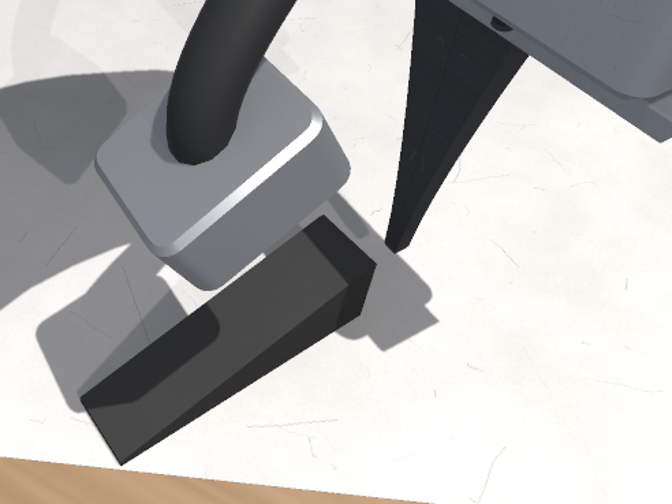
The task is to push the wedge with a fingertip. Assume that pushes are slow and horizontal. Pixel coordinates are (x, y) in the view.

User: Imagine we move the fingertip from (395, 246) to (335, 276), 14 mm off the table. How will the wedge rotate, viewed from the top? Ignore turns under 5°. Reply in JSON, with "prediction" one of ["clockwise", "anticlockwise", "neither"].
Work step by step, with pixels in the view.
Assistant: In the view, it goes mostly left.
The center of mass is at (259, 321). Projected to the push's height, it's at (260, 314).
The push's line passes through the center of mass.
Pushing left, through the center of mass, slides it with almost no turn.
Answer: {"prediction": "neither"}
